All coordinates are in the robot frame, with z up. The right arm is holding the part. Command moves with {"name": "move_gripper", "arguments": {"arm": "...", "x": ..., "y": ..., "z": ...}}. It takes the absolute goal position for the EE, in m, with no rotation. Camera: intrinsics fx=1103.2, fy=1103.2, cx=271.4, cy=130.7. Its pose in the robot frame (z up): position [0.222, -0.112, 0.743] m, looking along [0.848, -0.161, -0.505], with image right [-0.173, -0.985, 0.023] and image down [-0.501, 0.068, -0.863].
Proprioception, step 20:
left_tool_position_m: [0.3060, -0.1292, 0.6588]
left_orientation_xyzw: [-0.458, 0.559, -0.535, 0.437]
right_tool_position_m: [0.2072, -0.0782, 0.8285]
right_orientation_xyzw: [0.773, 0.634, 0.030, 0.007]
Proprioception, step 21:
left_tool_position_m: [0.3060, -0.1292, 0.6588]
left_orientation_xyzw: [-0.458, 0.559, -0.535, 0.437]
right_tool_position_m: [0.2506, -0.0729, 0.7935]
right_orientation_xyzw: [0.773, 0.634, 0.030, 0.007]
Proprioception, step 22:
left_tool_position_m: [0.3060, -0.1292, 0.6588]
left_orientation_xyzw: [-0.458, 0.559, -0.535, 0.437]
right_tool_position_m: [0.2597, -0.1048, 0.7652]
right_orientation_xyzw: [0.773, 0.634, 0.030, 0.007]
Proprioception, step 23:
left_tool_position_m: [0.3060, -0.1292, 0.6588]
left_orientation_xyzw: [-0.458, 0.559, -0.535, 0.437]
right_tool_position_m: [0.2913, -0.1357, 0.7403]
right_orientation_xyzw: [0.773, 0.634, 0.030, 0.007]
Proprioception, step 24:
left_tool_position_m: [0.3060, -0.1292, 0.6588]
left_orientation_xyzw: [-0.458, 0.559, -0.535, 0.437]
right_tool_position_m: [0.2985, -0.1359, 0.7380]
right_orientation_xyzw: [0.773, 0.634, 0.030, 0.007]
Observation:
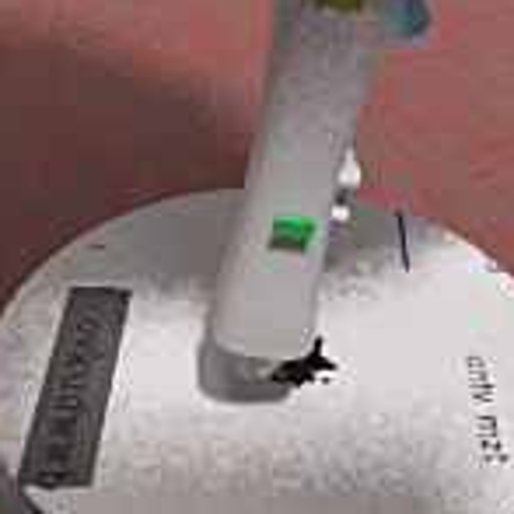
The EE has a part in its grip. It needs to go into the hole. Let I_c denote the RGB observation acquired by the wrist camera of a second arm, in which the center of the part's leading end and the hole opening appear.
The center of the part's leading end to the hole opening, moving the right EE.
{"name": "move_gripper", "arguments": {"arm": "right", "x": 0.3029, "y": -0.1411, "z": 0.7351}}

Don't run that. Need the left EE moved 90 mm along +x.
{"name": "move_gripper", "arguments": {"arm": "left", "x": 0.3960, "y": -0.1292, "z": 0.6588}}

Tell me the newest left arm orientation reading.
[-0.458, 0.559, -0.535, 0.437]
